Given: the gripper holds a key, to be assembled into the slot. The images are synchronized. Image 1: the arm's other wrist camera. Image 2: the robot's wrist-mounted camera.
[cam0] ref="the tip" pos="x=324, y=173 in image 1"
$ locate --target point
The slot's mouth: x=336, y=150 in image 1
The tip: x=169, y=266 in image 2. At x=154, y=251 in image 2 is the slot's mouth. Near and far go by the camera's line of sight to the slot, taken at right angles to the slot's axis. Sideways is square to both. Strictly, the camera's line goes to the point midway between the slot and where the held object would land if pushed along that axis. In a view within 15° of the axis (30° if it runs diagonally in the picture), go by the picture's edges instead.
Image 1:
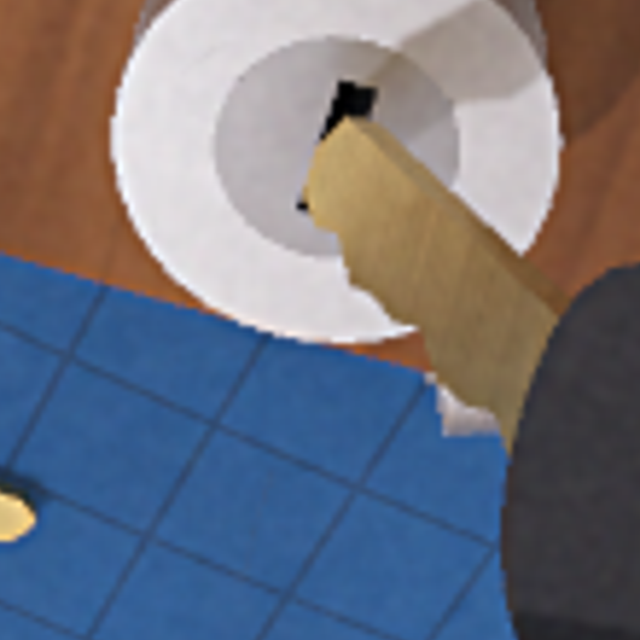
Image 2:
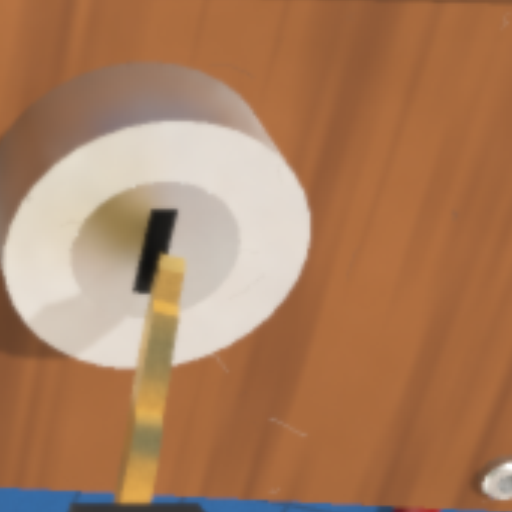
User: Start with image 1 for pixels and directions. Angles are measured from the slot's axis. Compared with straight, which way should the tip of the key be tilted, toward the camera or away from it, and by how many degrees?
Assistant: Toward the camera, 6.3°
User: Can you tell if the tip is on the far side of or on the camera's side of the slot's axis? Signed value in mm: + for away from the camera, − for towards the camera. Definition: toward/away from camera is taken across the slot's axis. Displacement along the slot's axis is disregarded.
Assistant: 0.1
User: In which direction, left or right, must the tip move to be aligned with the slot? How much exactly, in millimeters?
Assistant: right, 0.6 mm
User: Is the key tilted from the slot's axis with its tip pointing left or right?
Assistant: left
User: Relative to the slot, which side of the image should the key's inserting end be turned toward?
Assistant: Right
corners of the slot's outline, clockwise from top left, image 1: x=339, y=78, x=378, y=89, x=333, y=220, x=295, y=209
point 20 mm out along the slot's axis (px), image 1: x=331, y=325
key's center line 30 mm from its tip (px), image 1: x=542, y=399
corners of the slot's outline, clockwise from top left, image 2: x=150, y=208, x=178, y=209, x=158, y=293, x=131, y=292
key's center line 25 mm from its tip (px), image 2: x=135, y=488
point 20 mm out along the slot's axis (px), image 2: x=219, y=394
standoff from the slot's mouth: 2.8 mm
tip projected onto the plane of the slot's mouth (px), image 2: x=161, y=249
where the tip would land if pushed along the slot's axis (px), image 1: x=325, y=152
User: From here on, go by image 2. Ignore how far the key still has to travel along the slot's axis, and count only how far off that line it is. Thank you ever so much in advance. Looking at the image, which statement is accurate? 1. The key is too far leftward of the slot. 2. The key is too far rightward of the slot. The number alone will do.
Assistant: 2
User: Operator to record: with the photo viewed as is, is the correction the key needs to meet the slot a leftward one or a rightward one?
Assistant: Leftward
